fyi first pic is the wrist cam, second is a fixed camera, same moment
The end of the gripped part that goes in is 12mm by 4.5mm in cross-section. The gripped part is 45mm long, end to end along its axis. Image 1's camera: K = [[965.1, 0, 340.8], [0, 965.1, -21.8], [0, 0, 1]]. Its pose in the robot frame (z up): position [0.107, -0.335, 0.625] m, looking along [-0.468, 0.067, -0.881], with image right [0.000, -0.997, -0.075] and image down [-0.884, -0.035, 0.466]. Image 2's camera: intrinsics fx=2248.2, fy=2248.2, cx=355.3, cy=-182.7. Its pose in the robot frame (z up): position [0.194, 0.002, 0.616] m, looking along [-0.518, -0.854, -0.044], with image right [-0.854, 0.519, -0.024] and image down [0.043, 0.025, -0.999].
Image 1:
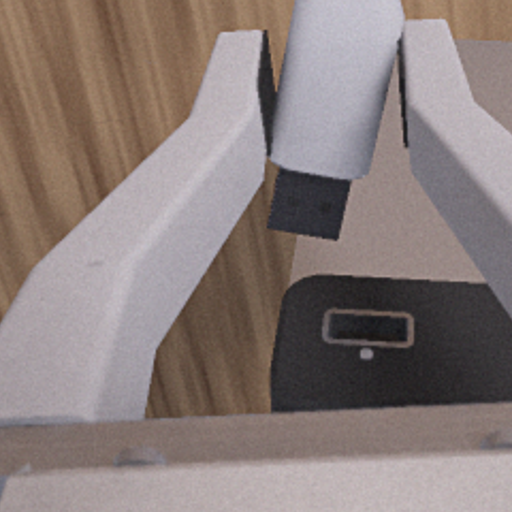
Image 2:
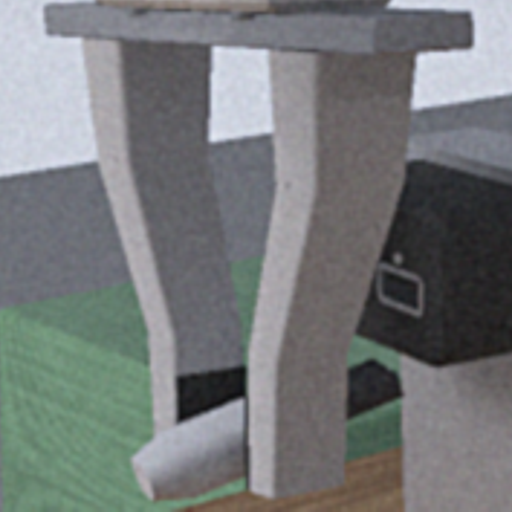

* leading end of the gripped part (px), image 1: [302, 229]
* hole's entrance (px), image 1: [368, 327]
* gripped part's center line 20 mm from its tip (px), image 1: [326, 118]
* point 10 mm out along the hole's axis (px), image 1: [369, 281]
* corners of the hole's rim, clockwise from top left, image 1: [329, 312], [408, 317], [407, 343], [327, 338]
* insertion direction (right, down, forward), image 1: [0.00, 0.88, 0.47]
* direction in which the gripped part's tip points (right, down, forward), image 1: [-0.20, 0.95, 0.23]
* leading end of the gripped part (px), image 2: [389, 376]
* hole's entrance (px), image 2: [400, 289]
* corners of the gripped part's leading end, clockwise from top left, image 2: [373, 356], [398, 371], [405, 396], [380, 381]
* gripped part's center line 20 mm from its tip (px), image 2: [282, 421]
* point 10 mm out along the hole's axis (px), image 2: [351, 297]
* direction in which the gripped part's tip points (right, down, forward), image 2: [0.90, -0.29, 0.32]
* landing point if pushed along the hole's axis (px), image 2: [437, 366]
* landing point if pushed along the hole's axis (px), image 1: [303, 272]

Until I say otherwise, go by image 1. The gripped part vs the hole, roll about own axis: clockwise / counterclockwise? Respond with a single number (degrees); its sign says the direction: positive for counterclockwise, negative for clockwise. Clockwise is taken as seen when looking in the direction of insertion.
4

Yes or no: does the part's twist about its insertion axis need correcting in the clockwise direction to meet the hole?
Yes

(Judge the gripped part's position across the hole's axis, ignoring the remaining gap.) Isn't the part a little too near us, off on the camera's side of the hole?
No

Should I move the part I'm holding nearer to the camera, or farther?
I should move it nearer.

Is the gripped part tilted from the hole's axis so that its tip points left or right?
left

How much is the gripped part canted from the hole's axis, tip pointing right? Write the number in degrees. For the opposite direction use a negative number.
-12

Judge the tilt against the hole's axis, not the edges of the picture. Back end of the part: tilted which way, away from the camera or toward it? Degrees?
Away from the camera, 14°

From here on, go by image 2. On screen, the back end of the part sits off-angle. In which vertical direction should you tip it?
Up

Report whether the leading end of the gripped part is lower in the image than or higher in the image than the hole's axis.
lower
